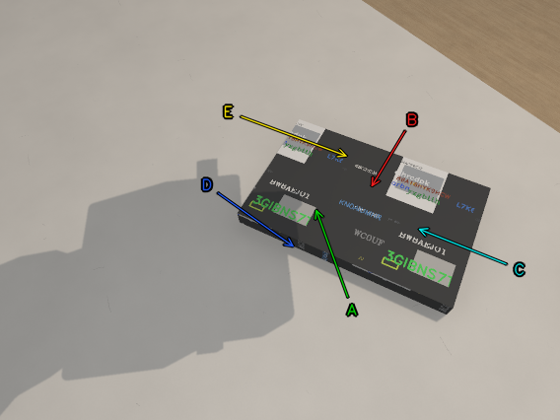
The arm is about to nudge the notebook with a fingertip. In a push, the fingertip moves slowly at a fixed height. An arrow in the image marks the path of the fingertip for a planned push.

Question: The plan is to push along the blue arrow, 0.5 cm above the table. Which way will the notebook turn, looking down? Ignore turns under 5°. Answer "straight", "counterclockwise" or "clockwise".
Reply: counterclockwise
